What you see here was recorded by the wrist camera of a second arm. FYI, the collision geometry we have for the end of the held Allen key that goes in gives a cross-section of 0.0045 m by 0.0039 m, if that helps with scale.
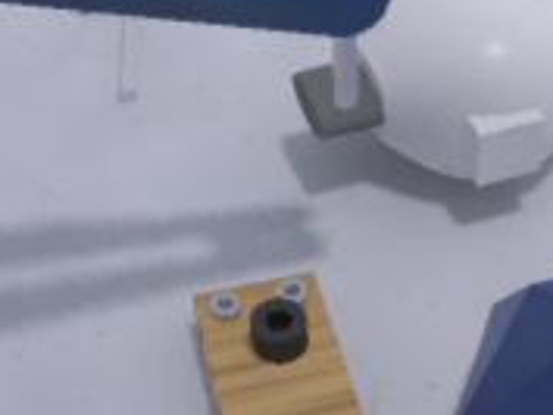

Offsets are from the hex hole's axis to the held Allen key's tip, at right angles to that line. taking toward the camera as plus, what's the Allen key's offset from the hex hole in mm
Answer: -29.4 mm
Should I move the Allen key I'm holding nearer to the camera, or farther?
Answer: I should move it nearer.
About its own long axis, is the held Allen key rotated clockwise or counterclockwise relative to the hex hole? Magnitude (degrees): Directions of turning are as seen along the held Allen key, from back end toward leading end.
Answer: Hard to tell from this view: probably between 10 degrees clockwise and 29 degrees counterclockwise. A closer look or another angle would help.
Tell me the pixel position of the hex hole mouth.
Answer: (278, 319)
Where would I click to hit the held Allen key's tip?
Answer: (345, 102)
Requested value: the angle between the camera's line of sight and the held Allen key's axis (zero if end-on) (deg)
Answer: 48
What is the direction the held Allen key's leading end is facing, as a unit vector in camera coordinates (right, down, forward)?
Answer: [0.09, 0.70, 0.71]
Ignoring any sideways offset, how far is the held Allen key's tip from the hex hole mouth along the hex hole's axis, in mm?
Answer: 25.3 mm
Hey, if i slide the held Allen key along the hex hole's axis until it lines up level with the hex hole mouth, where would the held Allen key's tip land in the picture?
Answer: (349, 202)
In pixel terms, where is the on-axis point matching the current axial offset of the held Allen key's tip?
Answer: (269, 219)
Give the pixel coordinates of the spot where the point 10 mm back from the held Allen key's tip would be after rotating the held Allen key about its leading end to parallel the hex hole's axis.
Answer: (344, 59)
